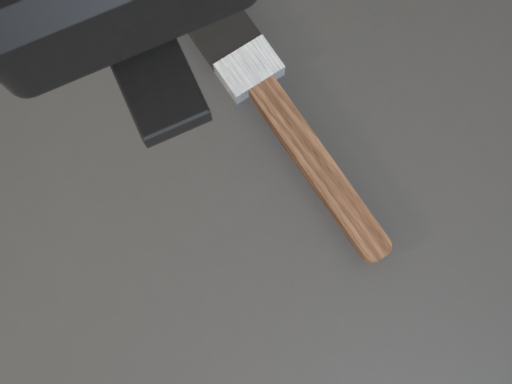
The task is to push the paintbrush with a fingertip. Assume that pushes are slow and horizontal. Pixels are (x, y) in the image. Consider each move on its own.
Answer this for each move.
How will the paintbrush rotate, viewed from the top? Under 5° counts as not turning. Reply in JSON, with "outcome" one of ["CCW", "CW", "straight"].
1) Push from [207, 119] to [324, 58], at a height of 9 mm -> {"outcome": "CW"}
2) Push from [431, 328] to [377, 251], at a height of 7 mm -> {"outcome": "straight"}
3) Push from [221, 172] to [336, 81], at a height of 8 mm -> {"outcome": "CCW"}
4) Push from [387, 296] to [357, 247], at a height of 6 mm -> {"outcome": "straight"}
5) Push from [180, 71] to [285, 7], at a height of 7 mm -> {"outcome": "CW"}
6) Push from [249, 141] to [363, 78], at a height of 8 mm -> {"outcome": "CCW"}
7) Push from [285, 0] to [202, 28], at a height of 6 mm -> {"outcome": "CCW"}
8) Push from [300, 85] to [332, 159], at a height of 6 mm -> {"outcome": "straight"}
